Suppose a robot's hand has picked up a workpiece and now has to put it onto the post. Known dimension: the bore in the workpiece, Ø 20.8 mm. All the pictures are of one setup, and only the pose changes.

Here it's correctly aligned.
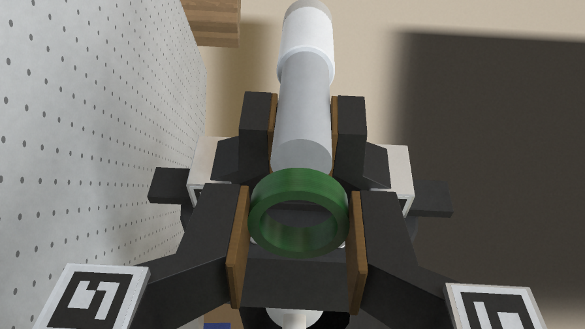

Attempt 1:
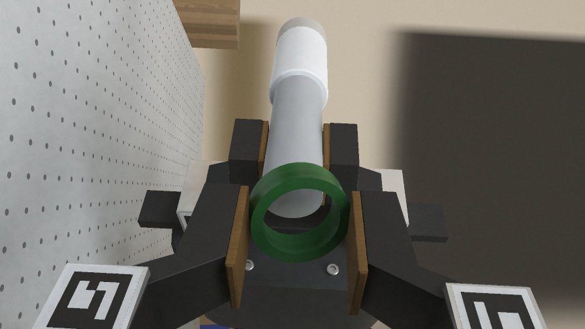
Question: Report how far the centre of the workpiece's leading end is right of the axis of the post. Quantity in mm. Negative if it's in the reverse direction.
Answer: 1

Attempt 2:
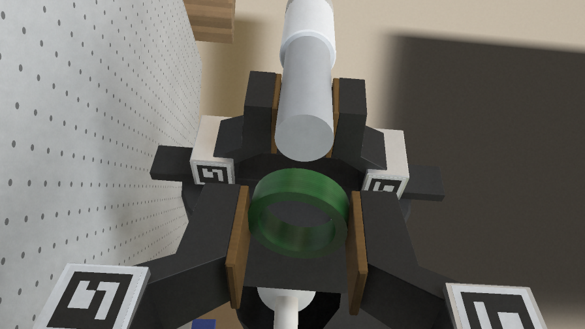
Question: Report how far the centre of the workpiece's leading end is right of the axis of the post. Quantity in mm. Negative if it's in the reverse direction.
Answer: 0

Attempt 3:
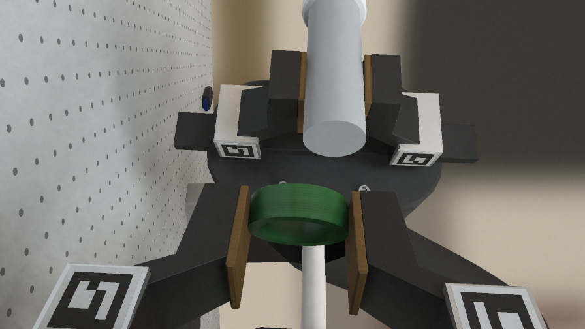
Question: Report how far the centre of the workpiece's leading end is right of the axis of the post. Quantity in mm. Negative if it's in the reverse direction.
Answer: -10

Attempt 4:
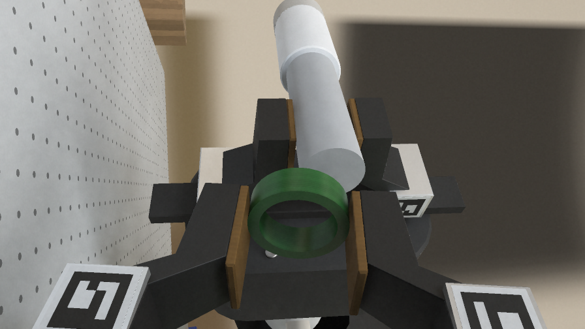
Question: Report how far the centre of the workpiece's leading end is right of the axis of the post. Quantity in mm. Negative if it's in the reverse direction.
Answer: -11
